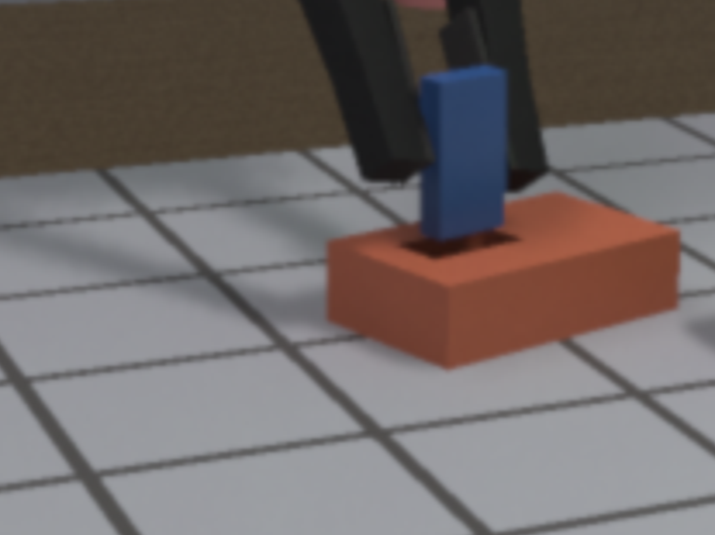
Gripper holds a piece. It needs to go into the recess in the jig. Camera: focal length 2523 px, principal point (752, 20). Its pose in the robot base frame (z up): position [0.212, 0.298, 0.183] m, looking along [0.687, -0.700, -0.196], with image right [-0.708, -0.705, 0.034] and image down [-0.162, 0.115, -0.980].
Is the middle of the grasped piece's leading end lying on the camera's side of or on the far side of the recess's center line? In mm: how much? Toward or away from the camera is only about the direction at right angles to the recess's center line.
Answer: Unclear from this view: probably between 3.0 mm to the camera's side and 10.0 mm to the far side. I'd look again from closer, or from another side.
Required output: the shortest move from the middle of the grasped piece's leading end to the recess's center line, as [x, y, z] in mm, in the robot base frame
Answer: [-0.4, 0.9, 0.0]
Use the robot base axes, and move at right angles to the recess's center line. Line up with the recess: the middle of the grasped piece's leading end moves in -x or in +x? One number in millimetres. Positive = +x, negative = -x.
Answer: -0.4
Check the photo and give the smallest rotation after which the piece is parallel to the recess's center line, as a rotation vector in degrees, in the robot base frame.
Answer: [0, 0, 0]
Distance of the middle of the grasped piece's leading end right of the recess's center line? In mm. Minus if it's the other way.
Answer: +0.5
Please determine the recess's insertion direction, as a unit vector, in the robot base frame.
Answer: [0.00, 0.00, -1.00]
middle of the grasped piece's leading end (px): (462, 230)
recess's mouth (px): (460, 242)
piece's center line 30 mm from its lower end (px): (463, 101)
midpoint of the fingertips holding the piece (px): (458, 176)
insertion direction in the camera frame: [-0.03, 0.98, 0.20]
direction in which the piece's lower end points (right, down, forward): [-0.03, 0.98, 0.20]
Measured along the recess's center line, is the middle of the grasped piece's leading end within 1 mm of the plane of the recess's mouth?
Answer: no
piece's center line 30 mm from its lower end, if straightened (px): (463, 101)
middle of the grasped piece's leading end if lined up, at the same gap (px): (460, 231)
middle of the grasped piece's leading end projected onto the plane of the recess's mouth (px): (462, 241)
